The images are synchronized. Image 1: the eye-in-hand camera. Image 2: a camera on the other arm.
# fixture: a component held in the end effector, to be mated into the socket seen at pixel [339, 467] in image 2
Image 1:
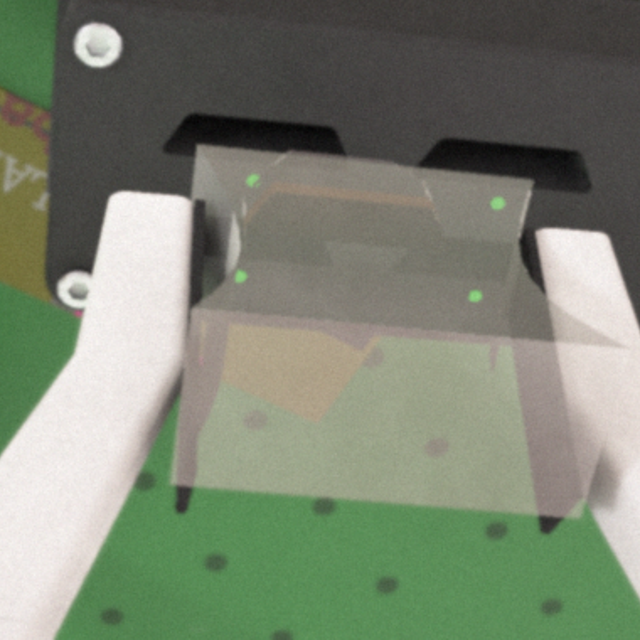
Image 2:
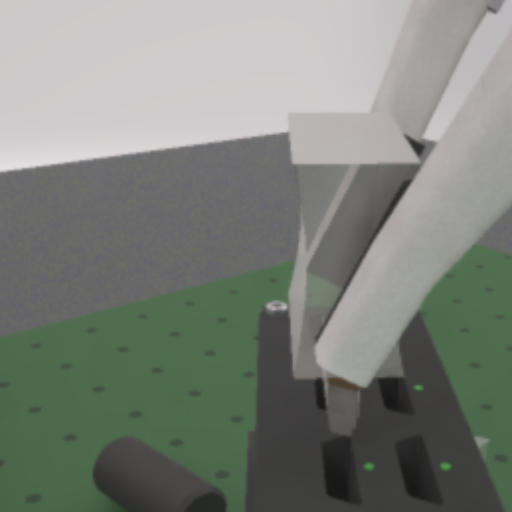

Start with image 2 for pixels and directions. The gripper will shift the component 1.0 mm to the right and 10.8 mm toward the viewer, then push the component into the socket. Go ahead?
Yes. It's already straight, so go ahead.
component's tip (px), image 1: [338, 170]
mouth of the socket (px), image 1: [259, 141]
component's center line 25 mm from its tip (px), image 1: [358, 256]
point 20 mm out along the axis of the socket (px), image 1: [268, 205]
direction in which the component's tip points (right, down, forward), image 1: [-0.03, -0.41, 0.91]
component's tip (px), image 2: [337, 413]
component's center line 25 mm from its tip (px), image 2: [341, 305]
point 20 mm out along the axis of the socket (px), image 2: [344, 382]
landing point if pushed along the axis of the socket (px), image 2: [336, 441]
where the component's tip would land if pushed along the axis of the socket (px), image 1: [333, 148]
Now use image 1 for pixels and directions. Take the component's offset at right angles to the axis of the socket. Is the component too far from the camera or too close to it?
Too far from the camera, by 3.5 mm.
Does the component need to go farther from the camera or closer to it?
Closer to the camera, by 3.5 mm.
